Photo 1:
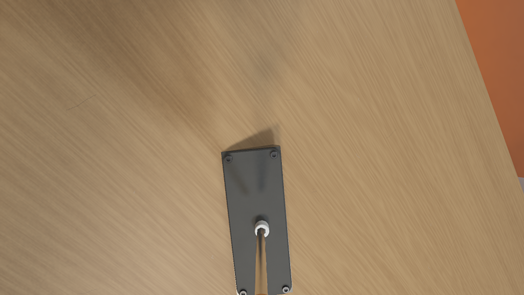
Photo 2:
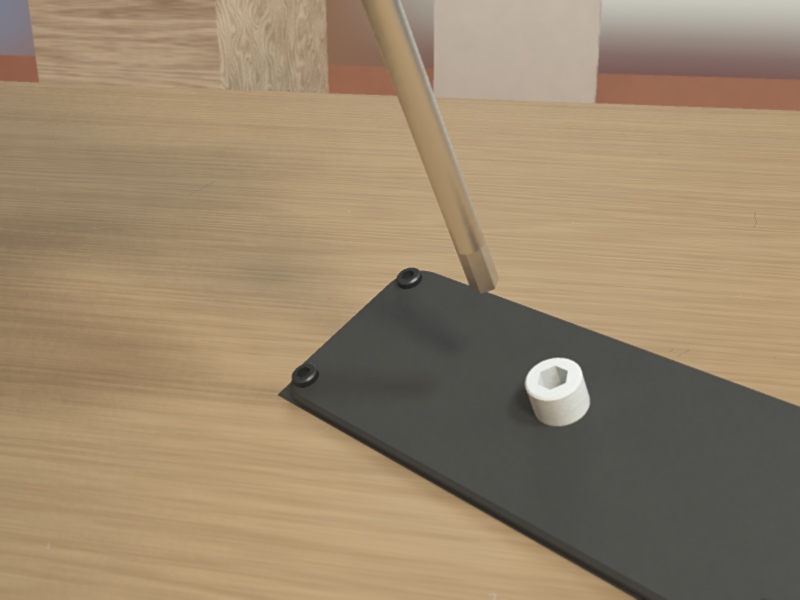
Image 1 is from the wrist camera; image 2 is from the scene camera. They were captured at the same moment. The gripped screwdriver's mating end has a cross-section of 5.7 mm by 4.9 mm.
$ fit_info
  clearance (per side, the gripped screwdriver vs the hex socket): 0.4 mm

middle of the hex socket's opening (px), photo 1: (261,231)
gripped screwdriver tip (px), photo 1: (260,231)
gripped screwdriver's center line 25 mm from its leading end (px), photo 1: (260,249)
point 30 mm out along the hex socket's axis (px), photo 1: (262,251)
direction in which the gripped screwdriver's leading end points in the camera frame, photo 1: [-0.01, -0.10, 0.99]
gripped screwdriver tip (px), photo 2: (485,285)
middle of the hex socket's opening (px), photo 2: (552,377)
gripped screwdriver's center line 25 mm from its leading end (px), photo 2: (445,177)
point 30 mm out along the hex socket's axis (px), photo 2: (514,260)
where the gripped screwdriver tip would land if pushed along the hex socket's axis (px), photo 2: (513,362)
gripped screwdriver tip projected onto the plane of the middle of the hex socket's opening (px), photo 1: (260,219)
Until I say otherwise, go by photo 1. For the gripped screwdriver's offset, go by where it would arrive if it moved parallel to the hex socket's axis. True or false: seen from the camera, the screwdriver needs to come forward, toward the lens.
False
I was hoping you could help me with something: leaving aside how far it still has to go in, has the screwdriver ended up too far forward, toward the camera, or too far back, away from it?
forward
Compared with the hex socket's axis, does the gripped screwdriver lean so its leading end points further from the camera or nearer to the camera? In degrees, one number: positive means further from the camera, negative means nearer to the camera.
+0.7
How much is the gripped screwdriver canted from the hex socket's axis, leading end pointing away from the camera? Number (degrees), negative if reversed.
+0.7
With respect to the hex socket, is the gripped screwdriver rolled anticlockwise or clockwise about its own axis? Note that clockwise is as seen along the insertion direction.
clockwise
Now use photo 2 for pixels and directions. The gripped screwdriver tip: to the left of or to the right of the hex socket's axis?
left
